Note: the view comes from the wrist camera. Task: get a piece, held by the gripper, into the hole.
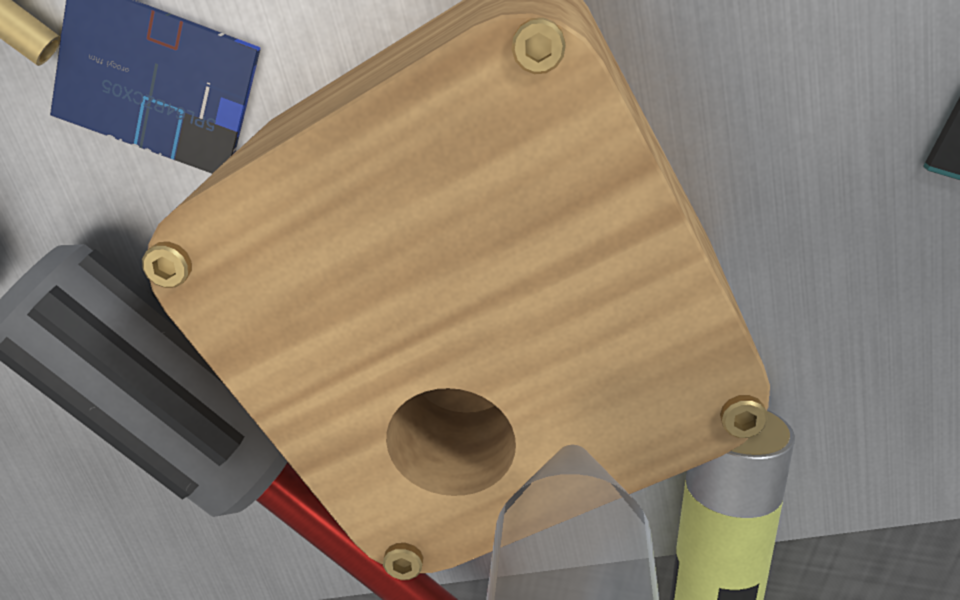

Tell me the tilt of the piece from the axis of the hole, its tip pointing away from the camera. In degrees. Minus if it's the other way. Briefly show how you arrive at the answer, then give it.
Tip at (572, 459)
20 mm back along its center line: (572, 561)
If it were straight, that would be at (577, 566)
The difference has a component of 4.8 px nearer to the camera
At about 6.86 px/mm, that's 4.8 / 6.86 = 0.7 mm
Its rear end leans asin(0.7 / 20) = 2° that way, so its tip points further from the camera
=> 2
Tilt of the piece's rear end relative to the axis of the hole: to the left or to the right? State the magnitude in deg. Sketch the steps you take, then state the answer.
Tip at (572, 459)
20 mm back along its center line: (572, 561)
If it were straight, that would be at (577, 566)
The difference has a component of 5.9 px to the left
At about 8.98 px/mm, that's 5.9 / 8.98 = 0.7 mm
Its rear end leans asin(0.7 / 20) = 2° that way, so its tip points to the right
=> left, 2°
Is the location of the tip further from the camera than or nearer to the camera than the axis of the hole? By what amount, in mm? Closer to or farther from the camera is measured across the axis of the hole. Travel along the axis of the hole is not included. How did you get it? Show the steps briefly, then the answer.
Tip at (572, 459), hole at (450, 443)
Gap along the axis ≈ 8.3 mm
Pushed straight in, it lands at (571, 423)
Its miss has a component of 28.7 px nearer to the camera
Scale that way ≈ 5.83 px/mm
Offset = 28.7 / 5.83 = 4.9 mm
=> nearer, 4.9 mm
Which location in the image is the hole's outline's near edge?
(452, 388)
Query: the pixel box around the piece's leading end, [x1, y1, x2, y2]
[555, 444, 589, 473]
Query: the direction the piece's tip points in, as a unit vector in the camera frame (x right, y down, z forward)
[0.10, -0.41, 0.91]
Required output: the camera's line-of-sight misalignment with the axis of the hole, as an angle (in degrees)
36°
